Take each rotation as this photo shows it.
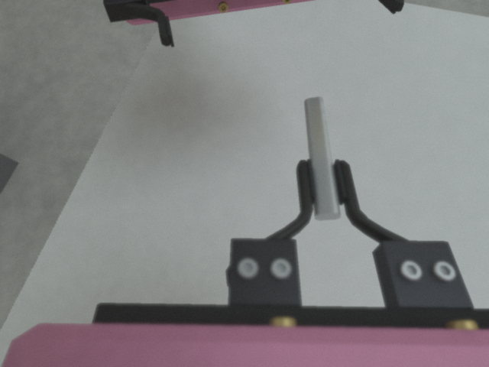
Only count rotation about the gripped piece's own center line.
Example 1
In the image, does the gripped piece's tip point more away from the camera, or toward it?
away
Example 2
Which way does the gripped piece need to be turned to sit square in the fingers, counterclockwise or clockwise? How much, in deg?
14 deg clockwise
